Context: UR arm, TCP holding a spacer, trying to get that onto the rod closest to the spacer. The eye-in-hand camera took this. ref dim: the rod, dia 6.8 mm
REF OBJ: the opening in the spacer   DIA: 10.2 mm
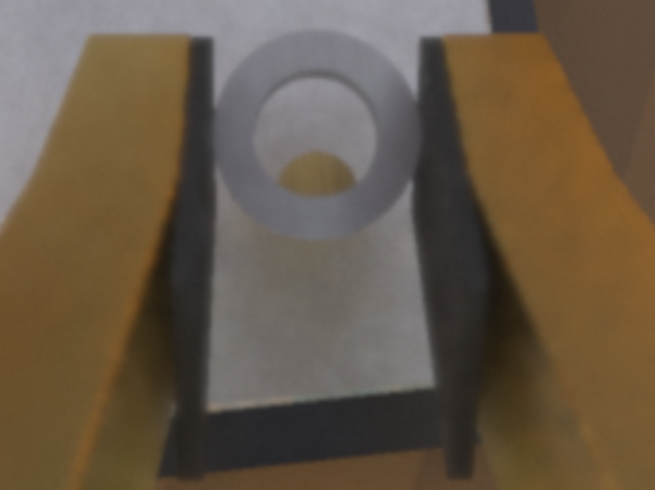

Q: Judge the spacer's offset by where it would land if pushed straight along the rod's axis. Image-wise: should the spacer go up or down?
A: Down

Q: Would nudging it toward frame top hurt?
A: Yes

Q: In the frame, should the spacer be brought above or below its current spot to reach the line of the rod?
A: Below
